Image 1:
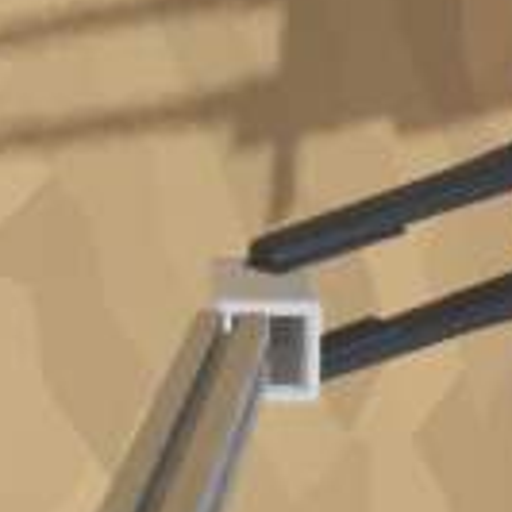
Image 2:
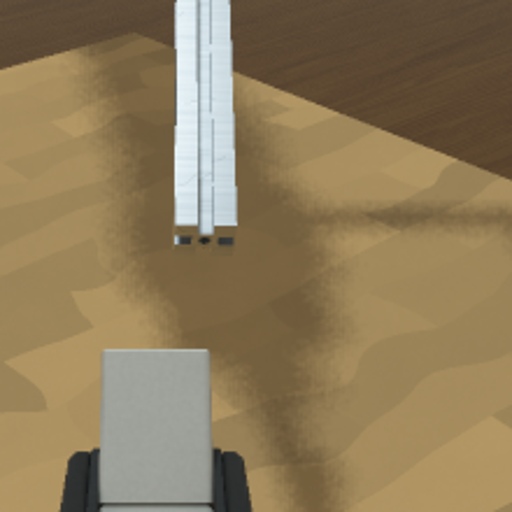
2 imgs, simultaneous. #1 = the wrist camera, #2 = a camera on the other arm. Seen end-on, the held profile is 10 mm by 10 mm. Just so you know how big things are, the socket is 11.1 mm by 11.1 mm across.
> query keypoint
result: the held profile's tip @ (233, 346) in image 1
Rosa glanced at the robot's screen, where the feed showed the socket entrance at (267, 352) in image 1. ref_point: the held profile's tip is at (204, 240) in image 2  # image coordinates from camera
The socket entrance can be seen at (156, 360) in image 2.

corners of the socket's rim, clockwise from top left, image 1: (231, 316), (305, 317), (302, 387), (229, 386)
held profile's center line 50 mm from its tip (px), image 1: (179, 479)
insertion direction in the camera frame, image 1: [0.01, -0.16, 0.99]
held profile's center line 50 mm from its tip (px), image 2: (202, 13)
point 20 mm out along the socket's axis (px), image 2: (156, 234)
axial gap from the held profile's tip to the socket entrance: 21.3 mm
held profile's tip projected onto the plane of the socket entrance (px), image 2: (207, 370)
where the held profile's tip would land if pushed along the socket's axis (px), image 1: (224, 299)
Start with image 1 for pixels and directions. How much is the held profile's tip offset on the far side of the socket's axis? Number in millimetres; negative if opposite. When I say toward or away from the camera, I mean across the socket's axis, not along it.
-9.5
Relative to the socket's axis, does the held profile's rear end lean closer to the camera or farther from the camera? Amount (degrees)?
closer, 4 degrees
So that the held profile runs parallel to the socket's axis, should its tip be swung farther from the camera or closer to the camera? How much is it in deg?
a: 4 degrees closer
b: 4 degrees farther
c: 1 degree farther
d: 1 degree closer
a
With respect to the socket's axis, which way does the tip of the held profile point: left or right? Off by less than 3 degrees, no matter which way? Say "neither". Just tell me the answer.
right
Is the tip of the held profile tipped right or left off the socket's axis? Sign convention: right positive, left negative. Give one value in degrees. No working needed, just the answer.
10
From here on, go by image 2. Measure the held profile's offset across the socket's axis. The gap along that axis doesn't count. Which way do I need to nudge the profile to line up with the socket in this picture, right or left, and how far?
Left, 7.9 mm
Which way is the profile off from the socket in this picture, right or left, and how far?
Right, 7.9 mm
